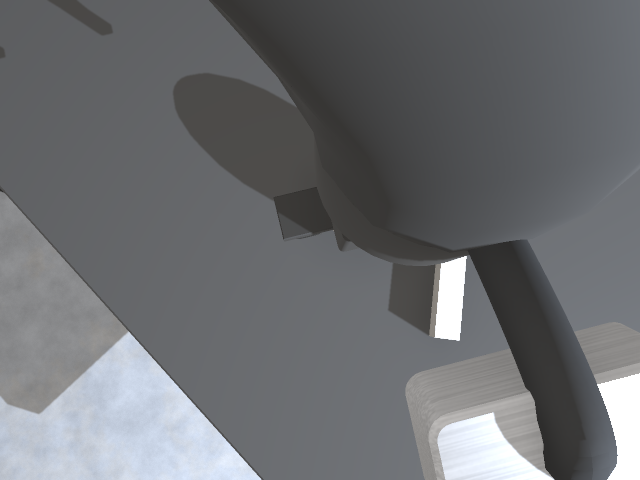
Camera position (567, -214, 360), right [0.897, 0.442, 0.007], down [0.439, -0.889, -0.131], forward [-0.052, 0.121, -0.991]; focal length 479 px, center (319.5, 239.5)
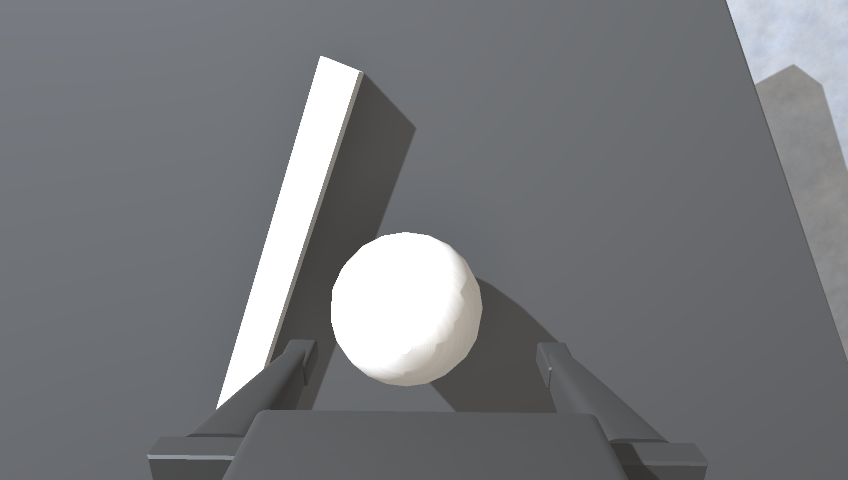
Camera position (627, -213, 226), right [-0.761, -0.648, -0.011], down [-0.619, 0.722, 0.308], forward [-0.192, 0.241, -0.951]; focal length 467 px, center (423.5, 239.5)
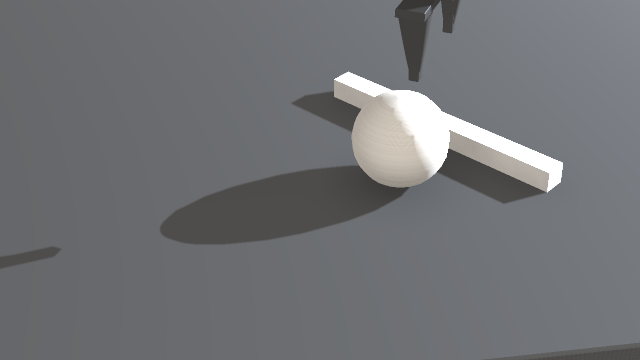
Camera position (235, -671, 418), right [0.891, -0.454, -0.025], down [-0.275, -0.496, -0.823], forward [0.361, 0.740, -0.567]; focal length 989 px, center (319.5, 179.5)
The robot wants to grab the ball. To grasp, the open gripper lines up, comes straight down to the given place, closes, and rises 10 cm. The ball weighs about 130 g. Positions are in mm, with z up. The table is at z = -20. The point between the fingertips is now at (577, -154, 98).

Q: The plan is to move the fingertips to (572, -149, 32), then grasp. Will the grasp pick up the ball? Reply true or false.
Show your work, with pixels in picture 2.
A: Open fingertips: (355, 284) and (505, 285)
Their height above the table: 52 mm
Way in: a finger hits the ball at (351, 299).
Answer: false

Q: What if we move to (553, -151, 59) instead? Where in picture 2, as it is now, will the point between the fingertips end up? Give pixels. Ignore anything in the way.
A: (468, 337)

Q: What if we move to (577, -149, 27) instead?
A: (422, 273)
